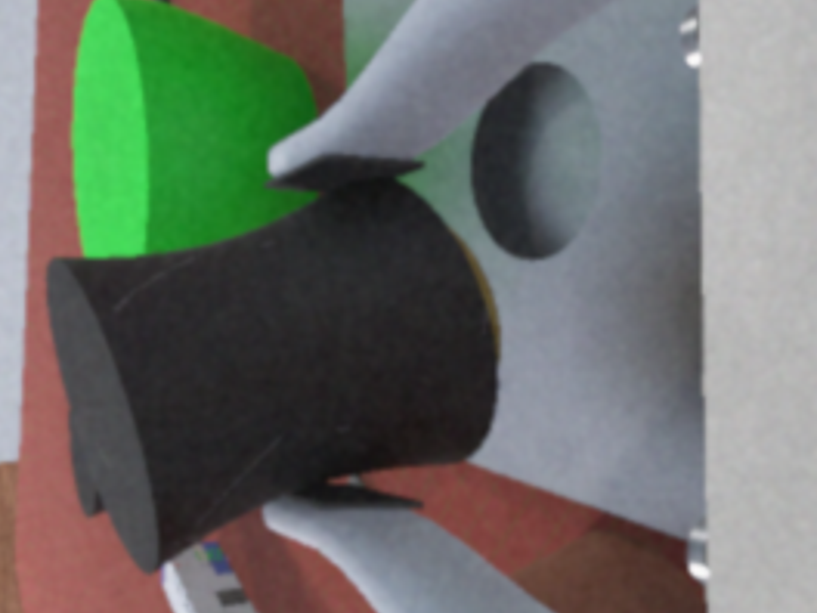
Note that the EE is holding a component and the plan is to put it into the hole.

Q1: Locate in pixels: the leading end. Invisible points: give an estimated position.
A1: (435, 308)
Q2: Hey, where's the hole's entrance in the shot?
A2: (529, 163)
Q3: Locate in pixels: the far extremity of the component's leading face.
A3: (384, 304)
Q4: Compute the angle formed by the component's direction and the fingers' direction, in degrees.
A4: 91 degrees
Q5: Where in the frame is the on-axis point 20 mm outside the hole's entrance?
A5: (421, 167)
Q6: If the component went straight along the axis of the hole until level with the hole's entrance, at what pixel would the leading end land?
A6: (566, 297)
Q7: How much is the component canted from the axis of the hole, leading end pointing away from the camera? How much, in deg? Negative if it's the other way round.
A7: 1
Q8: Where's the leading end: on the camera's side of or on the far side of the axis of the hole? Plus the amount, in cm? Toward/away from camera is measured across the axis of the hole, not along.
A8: Camera's side, 0.78 cm
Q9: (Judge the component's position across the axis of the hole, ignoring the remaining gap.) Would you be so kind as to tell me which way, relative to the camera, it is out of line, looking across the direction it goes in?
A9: Toward the camera
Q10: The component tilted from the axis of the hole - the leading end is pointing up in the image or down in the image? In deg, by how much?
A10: Up, 12 degrees
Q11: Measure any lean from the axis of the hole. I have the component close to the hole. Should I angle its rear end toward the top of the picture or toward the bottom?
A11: Top
